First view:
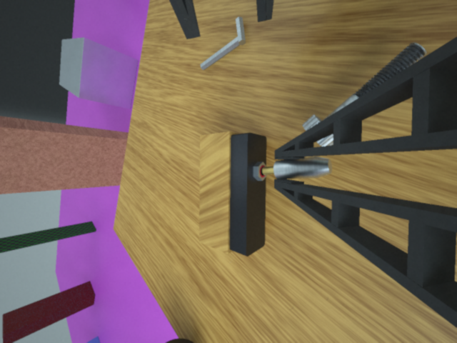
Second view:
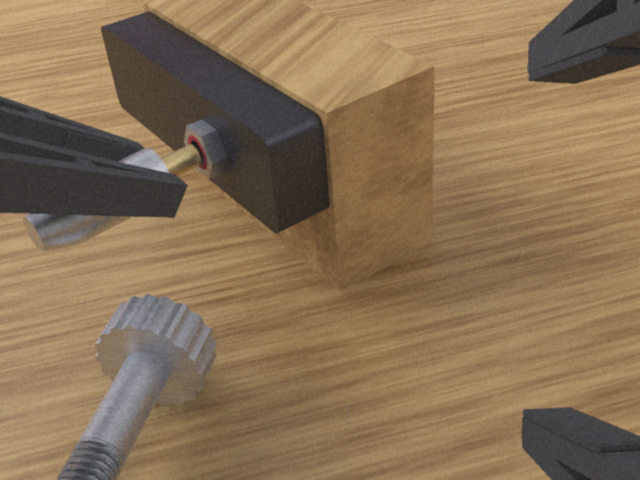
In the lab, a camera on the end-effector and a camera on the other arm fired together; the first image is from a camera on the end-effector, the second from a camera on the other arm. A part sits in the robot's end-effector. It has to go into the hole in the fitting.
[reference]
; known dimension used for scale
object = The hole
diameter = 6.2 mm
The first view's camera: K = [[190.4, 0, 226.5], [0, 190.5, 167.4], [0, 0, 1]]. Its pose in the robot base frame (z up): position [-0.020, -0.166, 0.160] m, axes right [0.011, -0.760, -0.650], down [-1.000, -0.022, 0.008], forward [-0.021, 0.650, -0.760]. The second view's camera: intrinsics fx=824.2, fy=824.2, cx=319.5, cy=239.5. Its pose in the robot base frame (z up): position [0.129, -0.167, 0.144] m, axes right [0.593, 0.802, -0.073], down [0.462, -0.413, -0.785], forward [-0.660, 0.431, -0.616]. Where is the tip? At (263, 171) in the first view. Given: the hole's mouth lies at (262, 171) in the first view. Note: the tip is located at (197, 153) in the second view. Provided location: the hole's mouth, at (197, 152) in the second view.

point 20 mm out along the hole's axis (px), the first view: (290, 172)
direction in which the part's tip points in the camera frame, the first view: [-0.76, 0.07, 0.65]
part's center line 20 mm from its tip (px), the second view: (123, 190)
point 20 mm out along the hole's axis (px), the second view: (120, 185)
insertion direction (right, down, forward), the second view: [0.80, -0.41, 0.43]
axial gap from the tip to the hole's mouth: 0.3 mm
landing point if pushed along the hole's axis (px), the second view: (198, 153)
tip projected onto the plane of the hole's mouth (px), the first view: (262, 171)

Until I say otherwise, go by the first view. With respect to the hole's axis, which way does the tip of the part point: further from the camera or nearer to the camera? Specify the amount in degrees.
0 degrees

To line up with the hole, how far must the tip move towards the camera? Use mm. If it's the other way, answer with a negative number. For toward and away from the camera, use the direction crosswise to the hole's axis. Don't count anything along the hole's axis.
0.1

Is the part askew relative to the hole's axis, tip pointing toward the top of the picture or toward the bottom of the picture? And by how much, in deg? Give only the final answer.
down, 5 degrees

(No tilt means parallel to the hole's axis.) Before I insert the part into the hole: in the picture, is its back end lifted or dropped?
Lifted

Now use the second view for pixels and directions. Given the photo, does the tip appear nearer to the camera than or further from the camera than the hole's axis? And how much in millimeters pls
nearer, 0.2 mm

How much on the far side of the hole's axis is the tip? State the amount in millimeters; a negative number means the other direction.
-0.2
